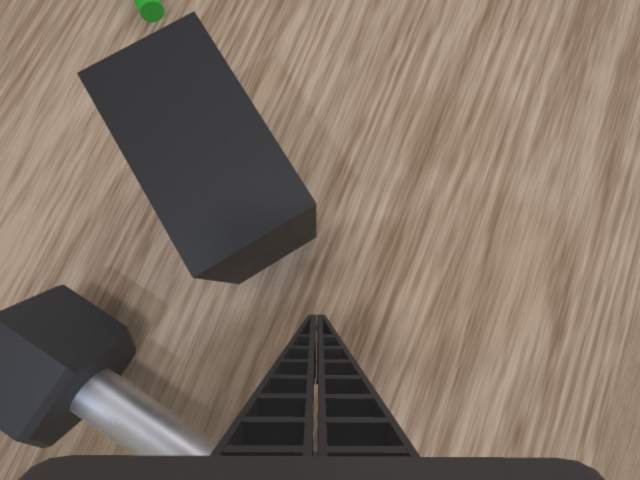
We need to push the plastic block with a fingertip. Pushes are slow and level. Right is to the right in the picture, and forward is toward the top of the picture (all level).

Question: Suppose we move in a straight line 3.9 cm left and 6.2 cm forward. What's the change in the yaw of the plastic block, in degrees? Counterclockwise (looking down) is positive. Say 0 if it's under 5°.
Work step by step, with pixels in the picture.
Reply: The push goes from (316, 332) to (233, 198).
In the picture, it goes mostly up.
The center of mass is at (220, 171). Projected to the push's height, it's at (210, 158).
The push's line passes through the center of mass.
Pushing up, through the center of mass, slides it with almost no turn.
Answer: 0

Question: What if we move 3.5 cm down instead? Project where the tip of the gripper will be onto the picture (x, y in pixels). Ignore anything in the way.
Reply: (316, 326)

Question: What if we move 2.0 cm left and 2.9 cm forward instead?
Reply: (273, 269)

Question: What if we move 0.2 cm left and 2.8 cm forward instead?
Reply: (313, 270)

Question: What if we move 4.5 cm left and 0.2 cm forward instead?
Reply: (215, 329)
